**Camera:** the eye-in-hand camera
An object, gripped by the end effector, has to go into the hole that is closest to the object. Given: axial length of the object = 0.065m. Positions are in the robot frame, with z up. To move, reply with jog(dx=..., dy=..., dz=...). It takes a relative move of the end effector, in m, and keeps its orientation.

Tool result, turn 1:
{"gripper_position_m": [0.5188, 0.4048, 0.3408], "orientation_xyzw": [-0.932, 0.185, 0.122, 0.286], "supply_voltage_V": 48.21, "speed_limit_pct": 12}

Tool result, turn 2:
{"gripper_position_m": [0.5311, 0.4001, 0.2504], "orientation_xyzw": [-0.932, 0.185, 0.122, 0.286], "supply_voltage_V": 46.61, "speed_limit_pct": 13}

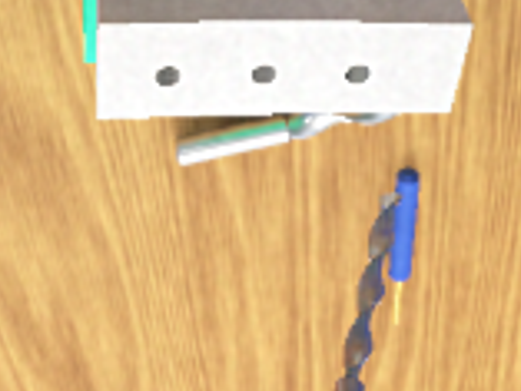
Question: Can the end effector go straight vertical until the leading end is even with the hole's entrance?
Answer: jog(dx=0.0000, dy=0.0000, dz=-0.0262)
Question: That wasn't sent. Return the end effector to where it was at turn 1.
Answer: jog(dx=-0.0123, dy=0.0047, dz=0.0904)
